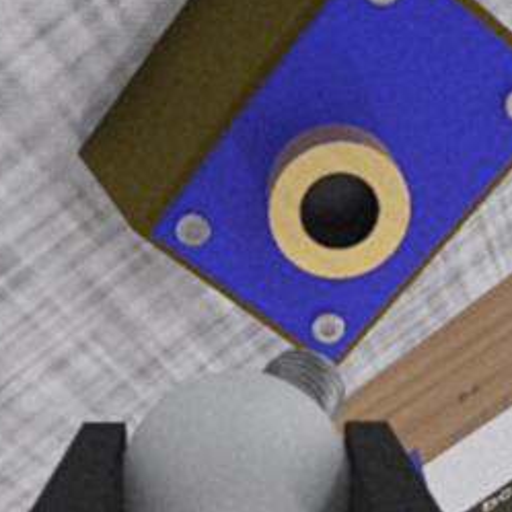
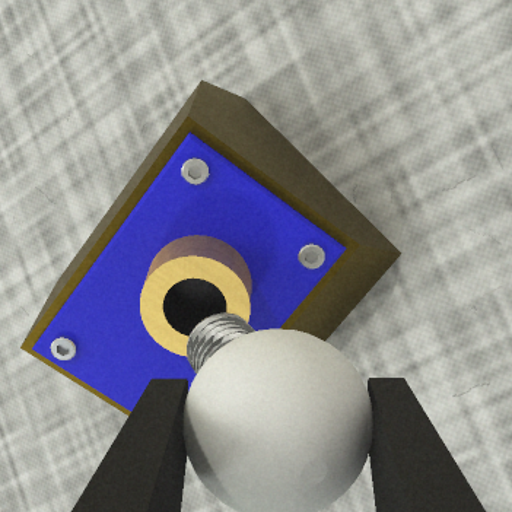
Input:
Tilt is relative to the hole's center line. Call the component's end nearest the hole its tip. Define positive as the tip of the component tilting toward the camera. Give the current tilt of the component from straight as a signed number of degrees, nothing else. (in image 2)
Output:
-4
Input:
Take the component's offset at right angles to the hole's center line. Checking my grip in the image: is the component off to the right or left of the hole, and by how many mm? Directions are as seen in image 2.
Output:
Right, 5.6 mm
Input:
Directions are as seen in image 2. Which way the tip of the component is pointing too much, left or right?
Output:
It points too much to the left.
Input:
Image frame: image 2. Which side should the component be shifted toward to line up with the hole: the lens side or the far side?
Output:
the far side
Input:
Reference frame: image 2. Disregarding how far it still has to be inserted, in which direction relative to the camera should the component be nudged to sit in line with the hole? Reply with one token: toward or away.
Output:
away
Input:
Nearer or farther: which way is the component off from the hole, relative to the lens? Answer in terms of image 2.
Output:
Nearer
